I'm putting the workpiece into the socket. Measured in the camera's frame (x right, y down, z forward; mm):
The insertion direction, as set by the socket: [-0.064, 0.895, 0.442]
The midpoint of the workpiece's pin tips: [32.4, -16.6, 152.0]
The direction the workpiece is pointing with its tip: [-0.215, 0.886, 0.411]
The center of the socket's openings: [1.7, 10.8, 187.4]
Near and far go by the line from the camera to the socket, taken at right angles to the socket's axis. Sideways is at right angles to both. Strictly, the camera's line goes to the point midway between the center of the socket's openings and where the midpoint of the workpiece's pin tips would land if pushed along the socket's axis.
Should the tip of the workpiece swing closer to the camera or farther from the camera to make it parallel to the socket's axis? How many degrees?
farther, 3 deg
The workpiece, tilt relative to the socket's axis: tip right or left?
left
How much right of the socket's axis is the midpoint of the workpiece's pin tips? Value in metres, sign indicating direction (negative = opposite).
0.030
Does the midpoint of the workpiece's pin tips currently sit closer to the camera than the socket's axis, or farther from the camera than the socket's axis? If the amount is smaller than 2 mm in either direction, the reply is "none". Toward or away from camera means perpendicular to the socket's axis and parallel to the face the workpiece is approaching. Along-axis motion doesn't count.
closer
